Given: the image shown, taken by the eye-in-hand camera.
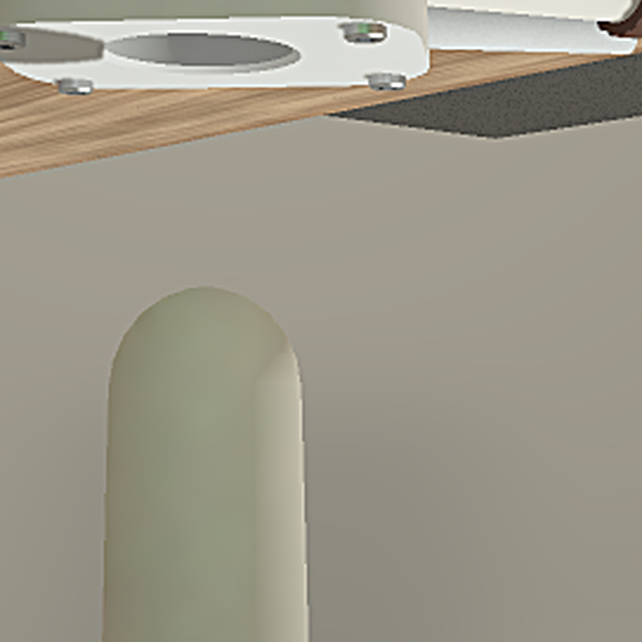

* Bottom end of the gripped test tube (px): (204, 289)
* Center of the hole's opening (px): (198, 55)
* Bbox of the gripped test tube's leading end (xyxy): [186, 287, 223, 291]
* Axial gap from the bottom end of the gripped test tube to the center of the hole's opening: 25.2 mm
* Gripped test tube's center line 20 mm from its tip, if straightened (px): (200, 489)
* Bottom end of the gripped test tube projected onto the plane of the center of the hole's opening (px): (209, 62)

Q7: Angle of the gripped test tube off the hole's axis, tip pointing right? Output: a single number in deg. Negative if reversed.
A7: -1

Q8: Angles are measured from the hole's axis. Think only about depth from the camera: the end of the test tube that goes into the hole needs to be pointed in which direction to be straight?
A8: Toward the camera

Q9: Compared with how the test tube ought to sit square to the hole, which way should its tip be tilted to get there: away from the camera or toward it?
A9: Toward it

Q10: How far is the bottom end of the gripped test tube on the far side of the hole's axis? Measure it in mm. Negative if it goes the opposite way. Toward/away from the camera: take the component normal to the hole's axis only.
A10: 4.1

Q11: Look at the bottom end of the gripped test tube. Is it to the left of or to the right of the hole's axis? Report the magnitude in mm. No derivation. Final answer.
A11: 1.4 mm right

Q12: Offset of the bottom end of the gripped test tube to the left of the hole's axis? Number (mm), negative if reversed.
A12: -1.4
